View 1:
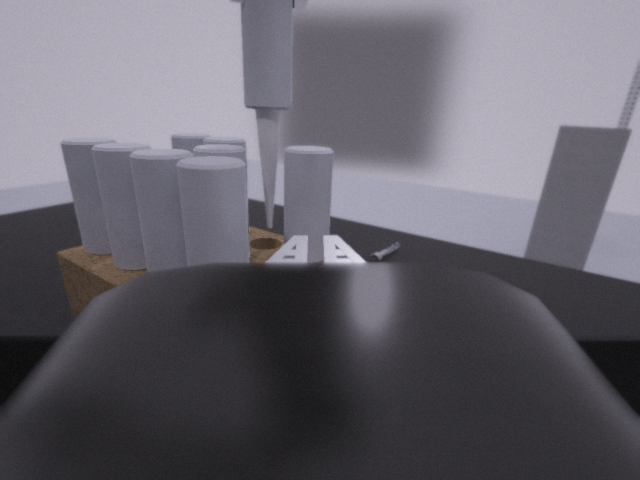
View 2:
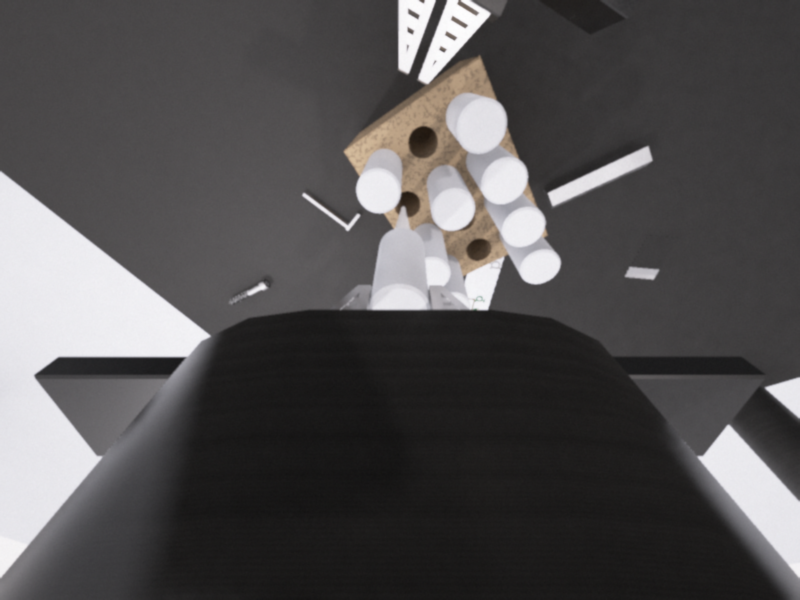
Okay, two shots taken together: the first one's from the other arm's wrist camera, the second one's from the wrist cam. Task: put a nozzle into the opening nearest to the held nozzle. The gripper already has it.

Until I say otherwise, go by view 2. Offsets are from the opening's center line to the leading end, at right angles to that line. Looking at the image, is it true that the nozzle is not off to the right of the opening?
Yes
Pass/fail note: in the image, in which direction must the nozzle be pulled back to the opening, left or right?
Right
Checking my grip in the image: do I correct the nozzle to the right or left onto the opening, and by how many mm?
Right, 2 mm
